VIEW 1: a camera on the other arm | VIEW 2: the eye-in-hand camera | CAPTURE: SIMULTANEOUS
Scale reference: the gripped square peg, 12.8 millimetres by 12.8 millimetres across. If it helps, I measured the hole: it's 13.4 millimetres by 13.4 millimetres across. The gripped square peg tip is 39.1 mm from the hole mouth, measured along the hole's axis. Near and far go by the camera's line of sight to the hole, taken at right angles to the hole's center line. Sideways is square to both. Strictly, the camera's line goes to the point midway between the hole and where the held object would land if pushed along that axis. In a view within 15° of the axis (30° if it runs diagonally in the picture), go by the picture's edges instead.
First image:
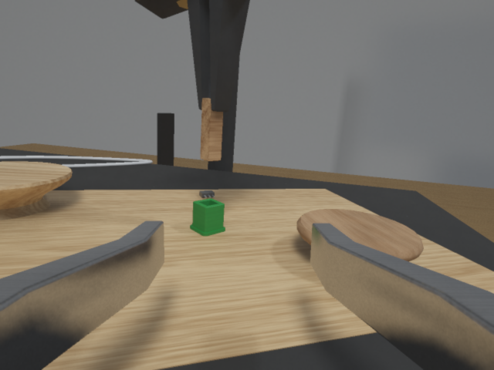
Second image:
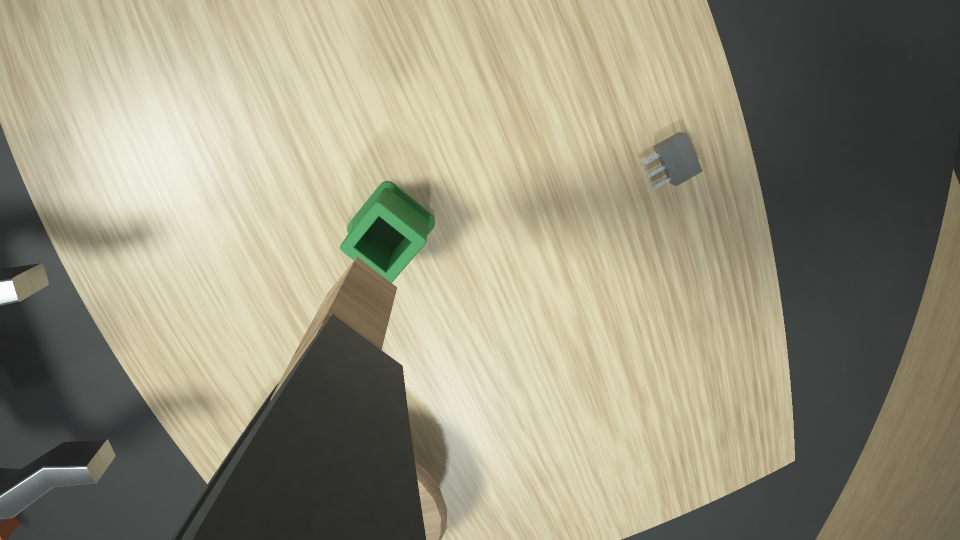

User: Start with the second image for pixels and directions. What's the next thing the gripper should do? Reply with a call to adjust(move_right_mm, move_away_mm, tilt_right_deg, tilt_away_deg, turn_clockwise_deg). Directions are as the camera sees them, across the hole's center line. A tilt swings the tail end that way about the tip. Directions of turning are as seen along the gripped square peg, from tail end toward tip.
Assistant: adjust(0.3, 0.1, 0, 0, 0)
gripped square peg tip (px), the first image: [210, 159]
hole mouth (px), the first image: [208, 202]
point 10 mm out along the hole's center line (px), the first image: [209, 191]
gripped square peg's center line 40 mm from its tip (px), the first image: [212, 112]
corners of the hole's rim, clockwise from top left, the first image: [198, 201], [210, 199], [219, 203], [207, 205]
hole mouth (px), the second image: [382, 244]
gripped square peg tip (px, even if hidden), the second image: [362, 289]
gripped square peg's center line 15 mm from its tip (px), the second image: [352, 314]
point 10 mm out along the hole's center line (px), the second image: [378, 254]
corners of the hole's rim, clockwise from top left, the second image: [378, 216], [411, 242], [386, 272], [353, 247]
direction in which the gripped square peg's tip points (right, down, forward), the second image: [-0.05, -0.34, 0.94]
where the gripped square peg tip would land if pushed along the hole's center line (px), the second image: [381, 244]
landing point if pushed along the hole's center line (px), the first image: [208, 202]
